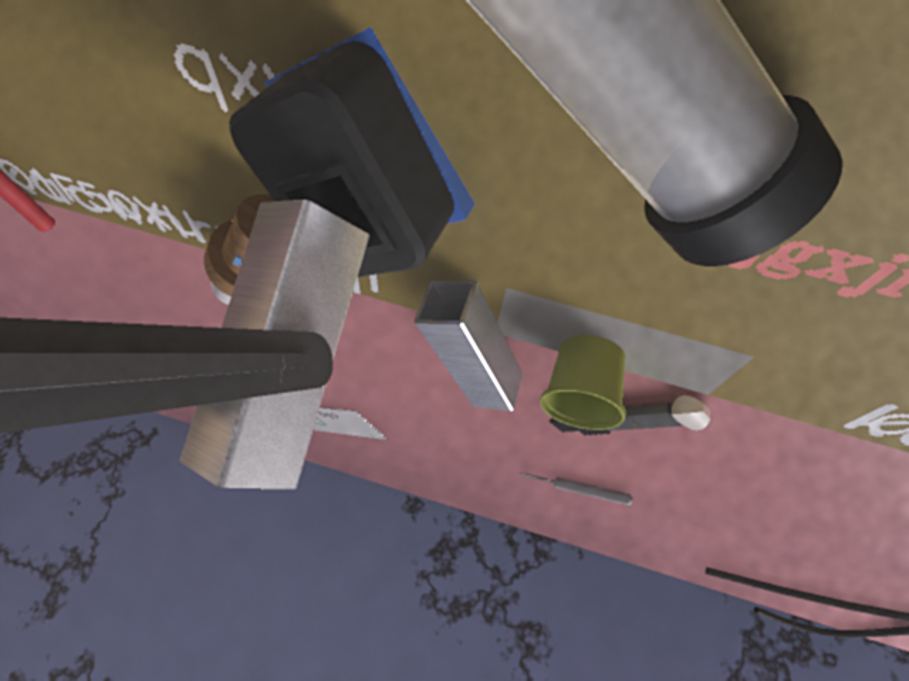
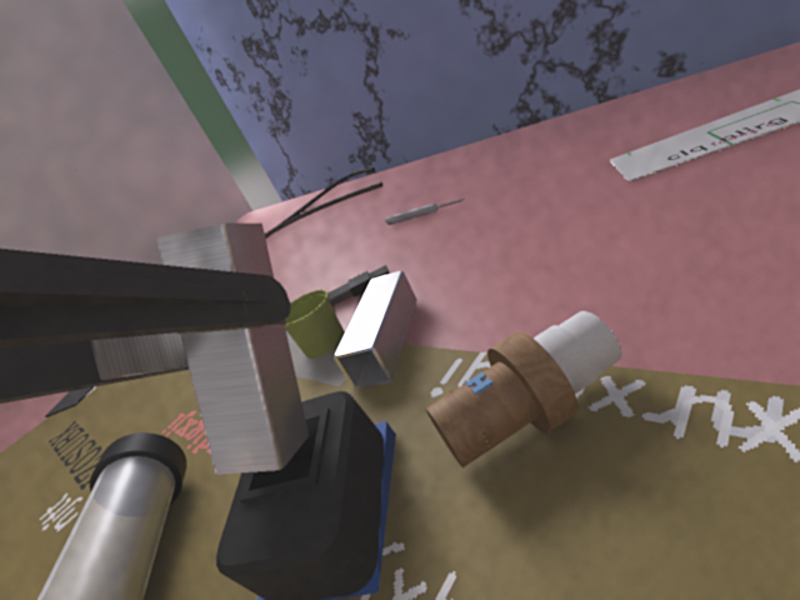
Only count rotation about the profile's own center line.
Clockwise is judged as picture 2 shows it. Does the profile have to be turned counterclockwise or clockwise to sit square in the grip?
Clockwise
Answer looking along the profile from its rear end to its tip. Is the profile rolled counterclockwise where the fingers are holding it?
Yes
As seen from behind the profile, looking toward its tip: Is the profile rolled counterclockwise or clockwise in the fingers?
Counterclockwise
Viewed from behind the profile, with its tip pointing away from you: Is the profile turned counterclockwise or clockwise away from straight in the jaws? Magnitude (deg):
Counterclockwise, 9.8 degrees
